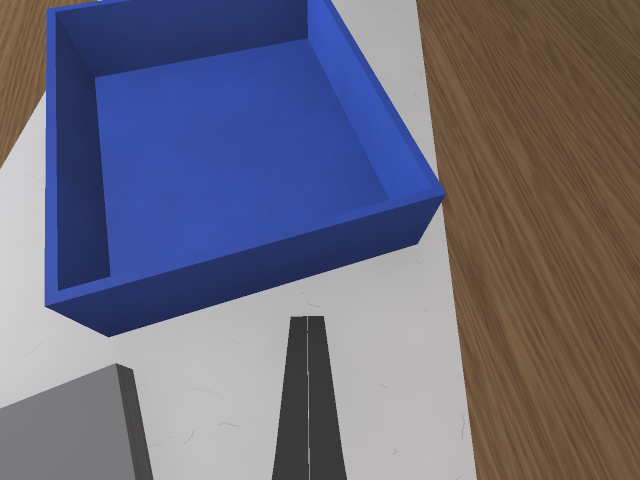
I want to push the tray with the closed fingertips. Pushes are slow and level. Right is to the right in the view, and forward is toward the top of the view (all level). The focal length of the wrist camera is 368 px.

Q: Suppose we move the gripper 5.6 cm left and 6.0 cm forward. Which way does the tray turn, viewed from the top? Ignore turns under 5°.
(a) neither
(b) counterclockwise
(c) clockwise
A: c

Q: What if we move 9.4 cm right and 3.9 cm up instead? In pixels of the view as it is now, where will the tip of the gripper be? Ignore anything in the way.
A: (595, 296)
